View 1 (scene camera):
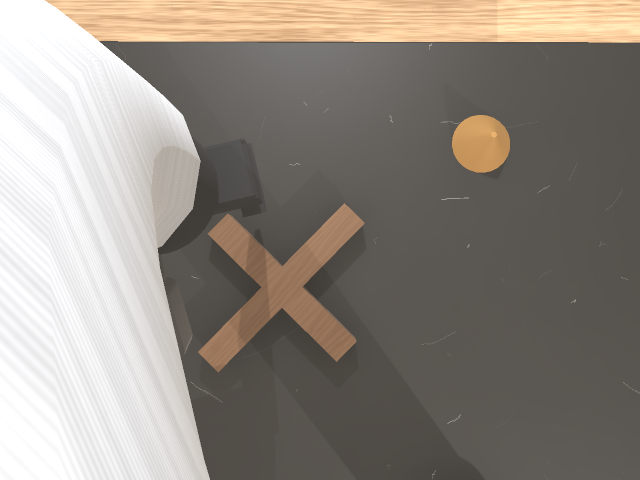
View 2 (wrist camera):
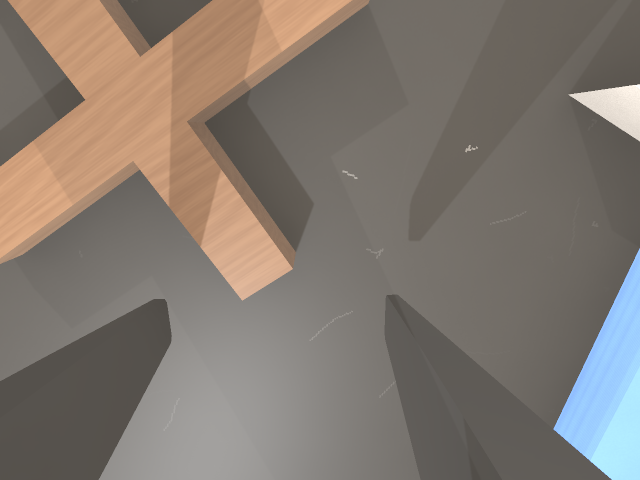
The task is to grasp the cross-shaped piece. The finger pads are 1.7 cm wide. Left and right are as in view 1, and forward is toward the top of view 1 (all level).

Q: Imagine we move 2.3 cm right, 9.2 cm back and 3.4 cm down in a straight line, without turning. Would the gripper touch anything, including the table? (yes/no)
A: yes
